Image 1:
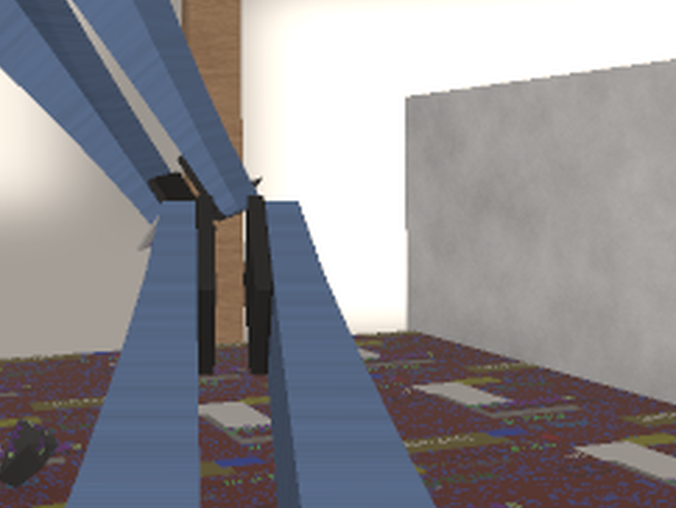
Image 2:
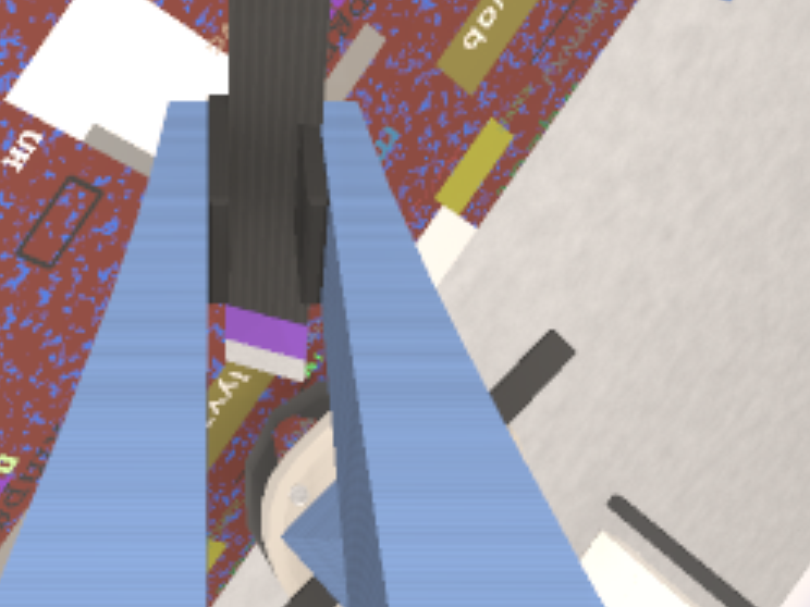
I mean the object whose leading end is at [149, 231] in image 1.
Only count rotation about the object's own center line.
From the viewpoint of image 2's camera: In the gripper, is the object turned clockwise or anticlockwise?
clockwise
